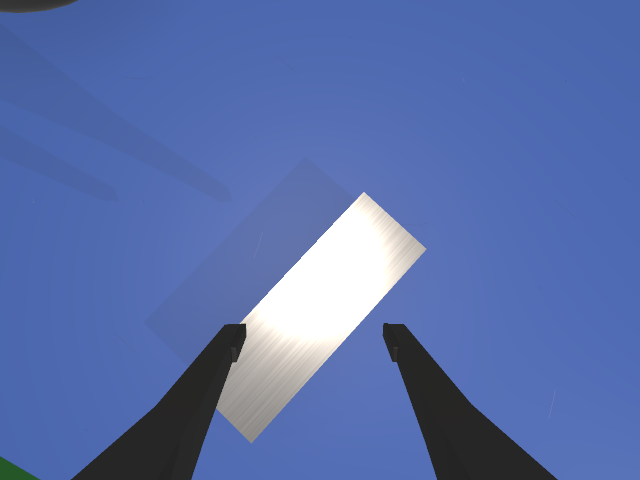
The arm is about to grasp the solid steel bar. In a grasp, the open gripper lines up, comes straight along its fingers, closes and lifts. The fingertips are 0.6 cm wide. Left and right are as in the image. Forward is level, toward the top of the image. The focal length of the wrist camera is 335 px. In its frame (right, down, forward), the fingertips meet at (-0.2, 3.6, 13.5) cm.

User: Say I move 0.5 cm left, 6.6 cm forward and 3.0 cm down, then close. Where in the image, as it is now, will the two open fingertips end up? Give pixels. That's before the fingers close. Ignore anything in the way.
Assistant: (252, 188) and (359, 189)

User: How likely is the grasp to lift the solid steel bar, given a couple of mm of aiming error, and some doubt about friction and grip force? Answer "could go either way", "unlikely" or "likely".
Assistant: unlikely
